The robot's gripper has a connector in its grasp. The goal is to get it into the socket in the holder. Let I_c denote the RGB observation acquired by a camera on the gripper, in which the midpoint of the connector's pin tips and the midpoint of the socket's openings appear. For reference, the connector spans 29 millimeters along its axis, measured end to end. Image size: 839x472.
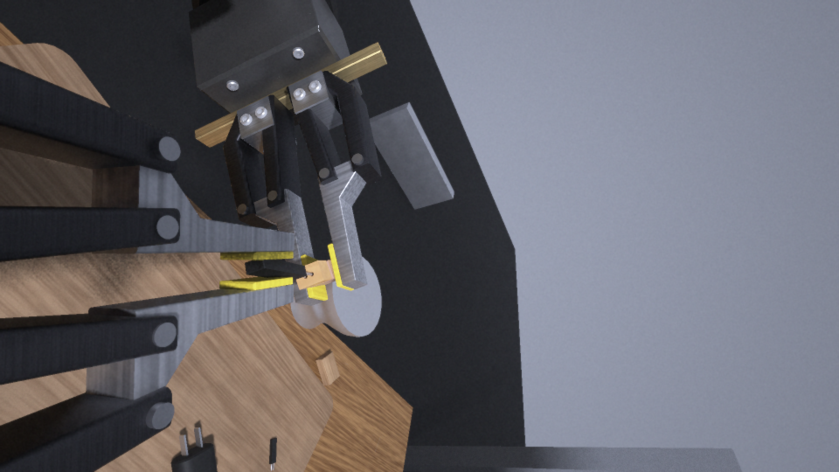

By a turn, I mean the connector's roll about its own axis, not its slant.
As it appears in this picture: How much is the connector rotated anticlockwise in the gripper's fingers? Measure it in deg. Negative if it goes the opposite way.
18.1

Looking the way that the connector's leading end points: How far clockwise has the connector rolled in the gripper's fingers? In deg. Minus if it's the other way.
-18.1

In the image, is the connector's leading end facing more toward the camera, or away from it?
away
